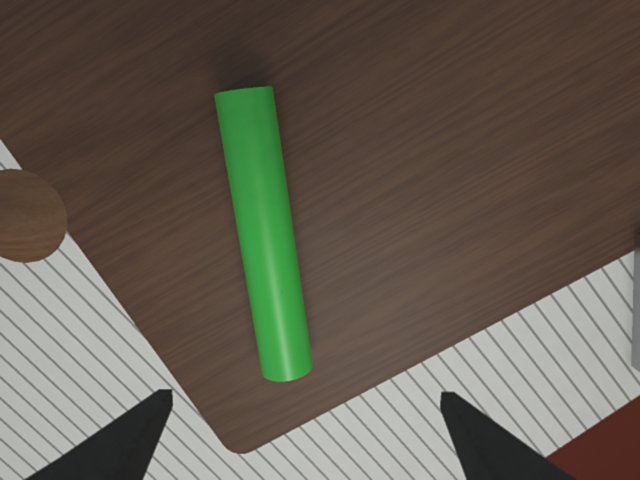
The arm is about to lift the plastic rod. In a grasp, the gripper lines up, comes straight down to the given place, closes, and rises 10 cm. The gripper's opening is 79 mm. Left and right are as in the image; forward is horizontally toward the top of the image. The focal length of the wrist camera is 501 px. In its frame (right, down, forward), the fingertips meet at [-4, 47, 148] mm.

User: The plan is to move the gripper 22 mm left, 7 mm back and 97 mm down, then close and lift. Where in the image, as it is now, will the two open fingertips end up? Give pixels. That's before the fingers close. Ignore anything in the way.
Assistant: [182, 302] and [345, 304]

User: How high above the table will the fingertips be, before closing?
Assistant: 15 mm

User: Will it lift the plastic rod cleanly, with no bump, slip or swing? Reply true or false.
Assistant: true

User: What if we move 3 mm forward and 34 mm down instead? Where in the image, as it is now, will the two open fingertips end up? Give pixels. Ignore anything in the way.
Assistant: [197, 336] and [417, 339]

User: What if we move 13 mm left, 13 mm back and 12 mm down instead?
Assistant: [147, 412] and [390, 414]
